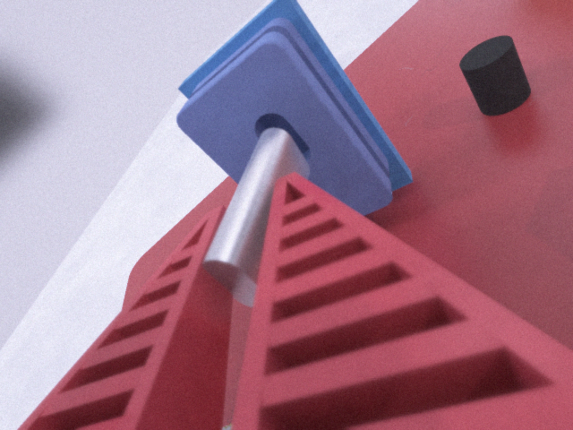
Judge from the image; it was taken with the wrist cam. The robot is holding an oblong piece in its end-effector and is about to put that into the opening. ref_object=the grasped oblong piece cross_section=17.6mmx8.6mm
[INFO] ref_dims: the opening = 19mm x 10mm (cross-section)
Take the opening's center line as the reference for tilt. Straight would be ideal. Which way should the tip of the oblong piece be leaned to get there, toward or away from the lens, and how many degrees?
Away from the lens, 7°

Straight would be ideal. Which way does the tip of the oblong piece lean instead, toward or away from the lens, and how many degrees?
Toward the lens, 7°

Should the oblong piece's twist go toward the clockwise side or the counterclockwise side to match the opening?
counterclockwise

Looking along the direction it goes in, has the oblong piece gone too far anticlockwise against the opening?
No

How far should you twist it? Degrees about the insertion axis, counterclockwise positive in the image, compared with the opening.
+9

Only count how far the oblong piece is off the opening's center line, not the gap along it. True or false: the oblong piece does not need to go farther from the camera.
False

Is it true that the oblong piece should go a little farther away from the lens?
Yes

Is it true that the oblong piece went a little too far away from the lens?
No

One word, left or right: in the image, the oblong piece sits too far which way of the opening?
right

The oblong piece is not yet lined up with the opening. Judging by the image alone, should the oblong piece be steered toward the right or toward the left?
Toward the left

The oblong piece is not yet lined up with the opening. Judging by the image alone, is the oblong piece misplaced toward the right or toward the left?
Toward the right

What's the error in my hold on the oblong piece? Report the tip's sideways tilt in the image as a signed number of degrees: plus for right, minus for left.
5°

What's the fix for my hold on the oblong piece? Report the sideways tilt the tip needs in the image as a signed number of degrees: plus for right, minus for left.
-5°
